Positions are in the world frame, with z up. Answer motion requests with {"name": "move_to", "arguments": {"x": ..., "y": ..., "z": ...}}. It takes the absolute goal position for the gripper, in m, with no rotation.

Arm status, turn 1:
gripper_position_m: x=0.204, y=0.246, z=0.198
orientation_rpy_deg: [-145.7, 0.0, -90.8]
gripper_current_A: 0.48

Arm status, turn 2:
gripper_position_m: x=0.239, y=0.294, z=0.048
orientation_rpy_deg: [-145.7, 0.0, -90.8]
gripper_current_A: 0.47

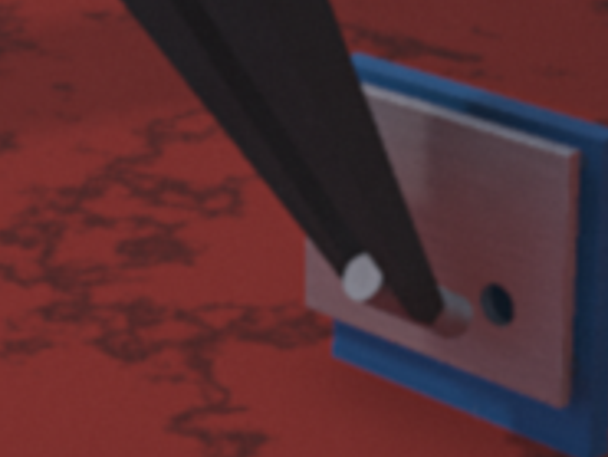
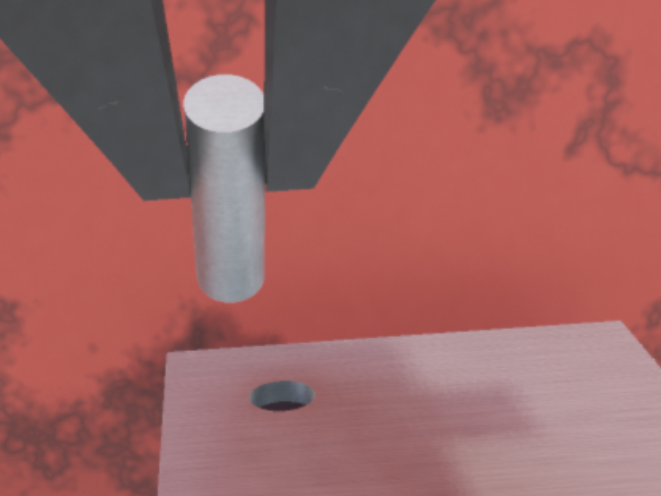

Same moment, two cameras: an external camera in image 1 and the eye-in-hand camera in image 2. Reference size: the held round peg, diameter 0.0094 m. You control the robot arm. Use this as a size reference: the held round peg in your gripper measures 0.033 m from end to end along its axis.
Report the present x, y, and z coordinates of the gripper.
x=0.239, y=0.294, z=0.048
